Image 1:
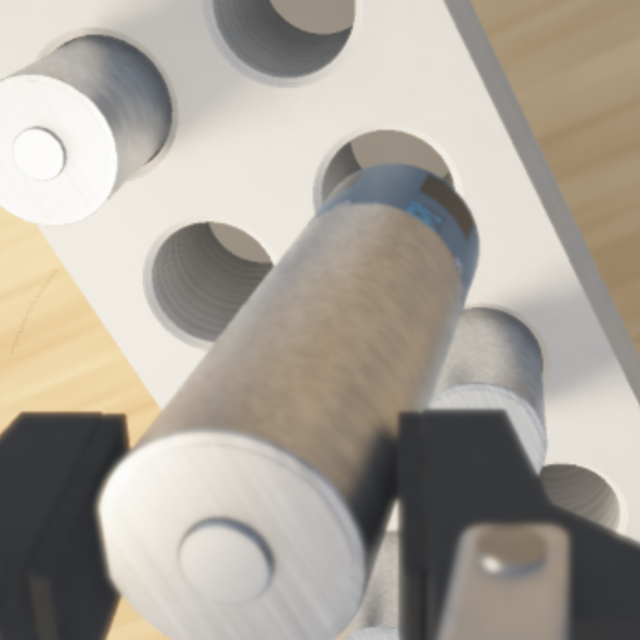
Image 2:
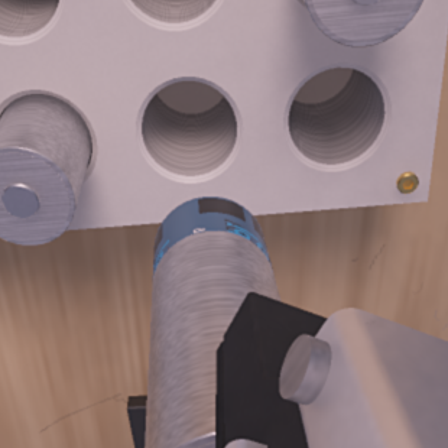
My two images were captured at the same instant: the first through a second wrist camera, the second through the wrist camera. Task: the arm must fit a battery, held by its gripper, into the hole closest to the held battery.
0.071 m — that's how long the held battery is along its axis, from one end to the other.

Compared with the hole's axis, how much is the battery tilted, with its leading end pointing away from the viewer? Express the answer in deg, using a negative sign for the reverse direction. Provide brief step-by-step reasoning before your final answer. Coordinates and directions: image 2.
If it were straight, the battery would be seen about 29° from end-on
It's seen about 24° from end-on
Its tail end leans 29 - 24 = 5° toward the viewer, so its leading end points away from the viewer
=> 5
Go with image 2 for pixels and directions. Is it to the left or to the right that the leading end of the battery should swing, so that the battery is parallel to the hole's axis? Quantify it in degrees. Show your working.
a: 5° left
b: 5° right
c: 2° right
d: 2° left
Leading end at [209, 249]
30 mm back along its center line: [218, 327]
If it were straight, that would be at [212, 344]
The difference has a component of 5.7 px to the right
At about 6.36 px/mm, that's 5.7 / 6.36 = 0.9 mm
Its tail end leans asin(0.9 / 30) = 2° that way, so its leading end points to the left
=> c
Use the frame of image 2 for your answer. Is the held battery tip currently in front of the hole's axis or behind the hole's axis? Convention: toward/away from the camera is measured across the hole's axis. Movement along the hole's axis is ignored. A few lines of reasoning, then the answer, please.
Image 2: leading end at [209, 249], hole at [189, 132]
Image 1: leading end at [397, 244], hole at [387, 199]
Let g be the gap along the axis, d the offset away from image 2's camera, and s the offset to the right in image 2
s ≈ 4.1 mm
In image 2 it looks 20.7 mm out along the axis: 0.36 g + 0.93 d - 0.03 s = 20.7
In image 1 it looks 5.0 mm out along the axis: 0.3 g - 0.6 d - 0.75 s = 5.0
Solving: g = 40.4 mm, d = 6.7 mm
=> behind
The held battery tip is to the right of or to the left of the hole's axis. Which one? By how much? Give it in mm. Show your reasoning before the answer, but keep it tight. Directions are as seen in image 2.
Leading end at [209, 249], hole at [189, 132]
Gap along the axis ≈ 40.6 mm
Pushed straight in, it lands at [207, 161]
Its miss has a component of 17.7 px to the right
Scale that way ≈ 4.38 px/mm
Offset = 17.7 / 4.38 = 4.0 mm
=> 4.0 mm right
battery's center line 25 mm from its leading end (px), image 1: [356, 321]
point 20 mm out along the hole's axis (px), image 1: [376, 239]
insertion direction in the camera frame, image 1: [0.08, -0.46, 0.88]
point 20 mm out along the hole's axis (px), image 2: [188, 169]
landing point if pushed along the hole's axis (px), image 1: [417, 160]
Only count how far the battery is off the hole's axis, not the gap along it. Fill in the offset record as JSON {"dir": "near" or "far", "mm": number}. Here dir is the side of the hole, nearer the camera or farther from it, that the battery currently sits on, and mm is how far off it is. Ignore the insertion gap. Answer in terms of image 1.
{"dir": "near", "mm": 7.3}
